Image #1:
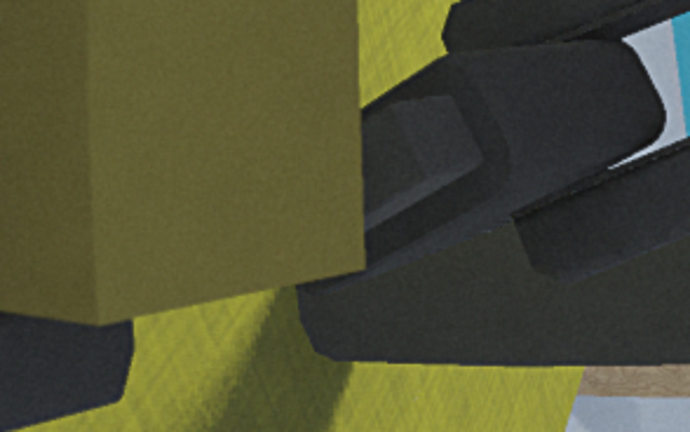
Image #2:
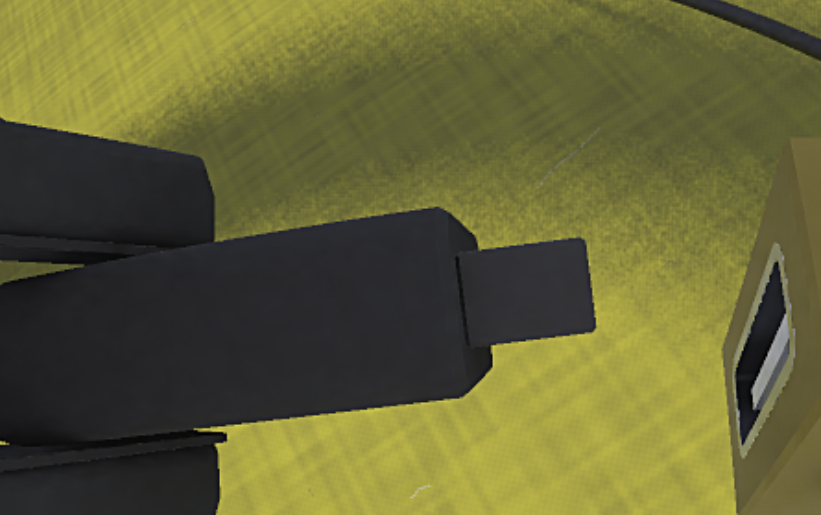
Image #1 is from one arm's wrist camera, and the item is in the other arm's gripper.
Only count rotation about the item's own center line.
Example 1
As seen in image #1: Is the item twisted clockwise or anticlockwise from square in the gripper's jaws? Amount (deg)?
2° anticlockwise
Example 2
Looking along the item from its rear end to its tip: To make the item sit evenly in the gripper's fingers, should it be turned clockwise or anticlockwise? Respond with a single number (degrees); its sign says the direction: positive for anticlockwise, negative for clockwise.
2
